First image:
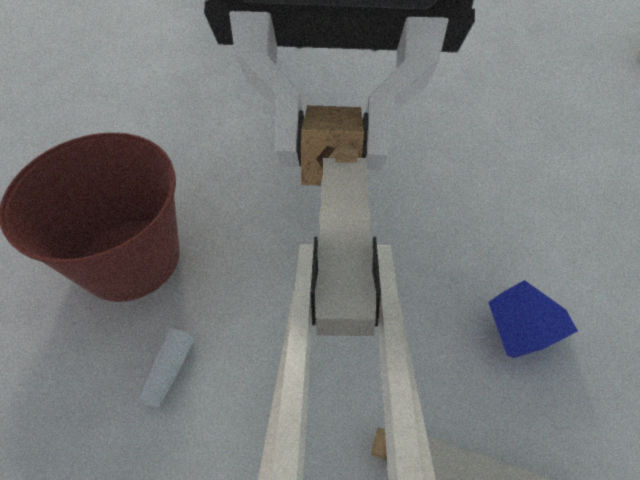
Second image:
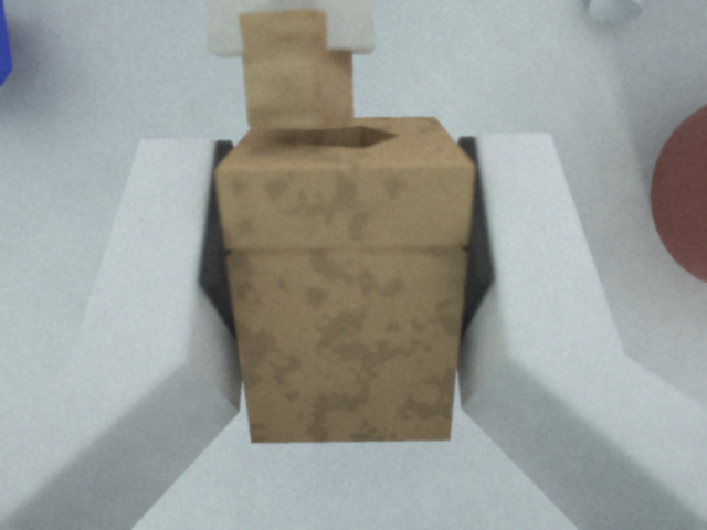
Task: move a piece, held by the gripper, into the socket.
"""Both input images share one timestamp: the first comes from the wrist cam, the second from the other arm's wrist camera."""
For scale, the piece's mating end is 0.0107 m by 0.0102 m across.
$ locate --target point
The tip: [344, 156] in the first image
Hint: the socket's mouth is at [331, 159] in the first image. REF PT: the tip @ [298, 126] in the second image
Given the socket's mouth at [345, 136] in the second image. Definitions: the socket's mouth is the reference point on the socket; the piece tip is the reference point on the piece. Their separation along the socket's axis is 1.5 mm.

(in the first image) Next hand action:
Swing the piece's tail end 9° to the near side, pivoting on its tip. Roll it 3° clockwise, as seen from its tail end. Move the piece 4.8 mm left and 2.2 mm to the far side. Then slide it straight in.
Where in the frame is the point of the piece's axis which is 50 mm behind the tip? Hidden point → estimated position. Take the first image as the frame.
[344, 245]
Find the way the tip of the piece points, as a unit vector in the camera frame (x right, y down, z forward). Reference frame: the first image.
[0.05, -0.64, 0.76]
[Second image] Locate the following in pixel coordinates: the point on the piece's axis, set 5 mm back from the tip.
[295, 73]
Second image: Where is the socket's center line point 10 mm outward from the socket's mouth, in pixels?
[343, 33]
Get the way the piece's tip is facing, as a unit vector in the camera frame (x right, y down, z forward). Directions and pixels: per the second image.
[0.03, 0.96, 0.29]
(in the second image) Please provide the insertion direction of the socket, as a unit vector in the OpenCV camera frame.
[0.01, 0.90, 0.44]
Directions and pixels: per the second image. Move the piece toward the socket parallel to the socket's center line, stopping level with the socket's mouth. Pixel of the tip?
[299, 141]
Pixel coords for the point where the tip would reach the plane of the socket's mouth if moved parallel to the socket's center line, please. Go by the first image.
[344, 154]
